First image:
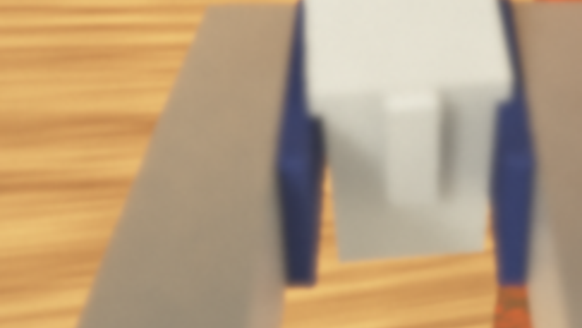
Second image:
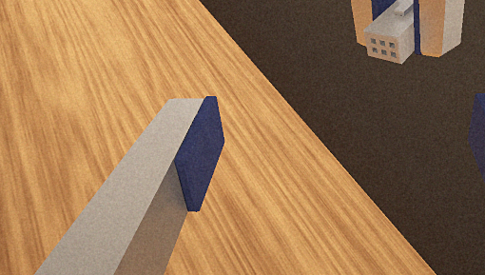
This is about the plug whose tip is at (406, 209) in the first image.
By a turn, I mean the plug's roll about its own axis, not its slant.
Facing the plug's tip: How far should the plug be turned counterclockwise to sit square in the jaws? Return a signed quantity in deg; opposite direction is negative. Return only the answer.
5
